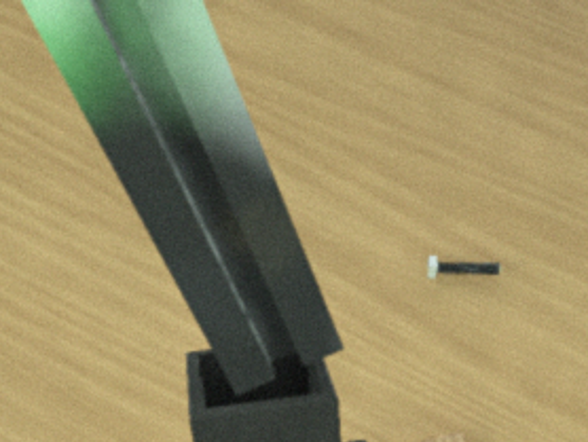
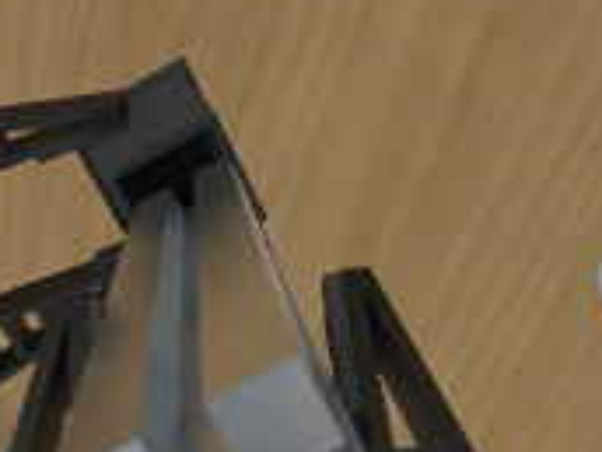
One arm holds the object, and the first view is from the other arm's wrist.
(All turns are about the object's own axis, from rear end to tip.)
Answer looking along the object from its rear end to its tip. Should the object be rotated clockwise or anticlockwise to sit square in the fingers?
clockwise

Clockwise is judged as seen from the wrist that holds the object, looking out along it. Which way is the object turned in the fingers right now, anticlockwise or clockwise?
anticlockwise

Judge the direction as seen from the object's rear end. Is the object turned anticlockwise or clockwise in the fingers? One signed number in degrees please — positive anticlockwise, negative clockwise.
+22

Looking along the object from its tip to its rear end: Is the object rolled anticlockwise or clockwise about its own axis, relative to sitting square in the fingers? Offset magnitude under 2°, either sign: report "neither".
clockwise
